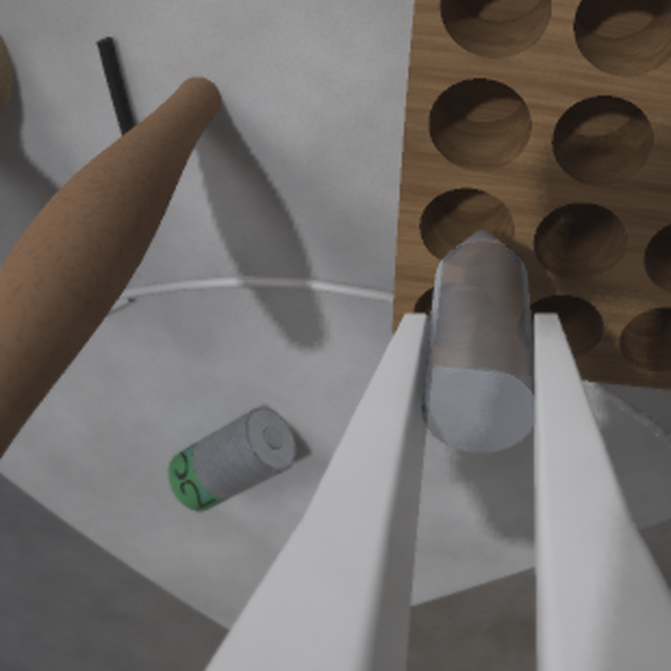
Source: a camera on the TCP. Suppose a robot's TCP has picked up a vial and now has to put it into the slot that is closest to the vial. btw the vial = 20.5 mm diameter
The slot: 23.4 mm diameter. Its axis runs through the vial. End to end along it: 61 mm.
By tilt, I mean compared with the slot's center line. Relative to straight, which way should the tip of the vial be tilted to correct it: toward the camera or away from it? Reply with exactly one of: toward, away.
toward
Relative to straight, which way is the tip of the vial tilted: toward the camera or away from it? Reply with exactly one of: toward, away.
away
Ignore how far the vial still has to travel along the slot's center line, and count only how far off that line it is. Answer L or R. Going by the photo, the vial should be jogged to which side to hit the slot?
L
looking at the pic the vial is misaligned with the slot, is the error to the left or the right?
to the right
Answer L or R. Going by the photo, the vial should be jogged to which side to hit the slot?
L
